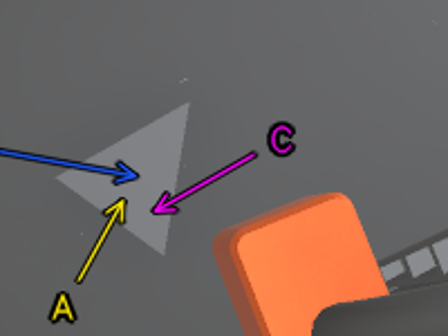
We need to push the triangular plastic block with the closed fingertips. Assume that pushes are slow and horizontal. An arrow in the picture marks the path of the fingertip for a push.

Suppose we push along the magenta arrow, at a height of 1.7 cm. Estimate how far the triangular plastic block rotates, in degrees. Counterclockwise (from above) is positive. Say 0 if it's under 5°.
-20
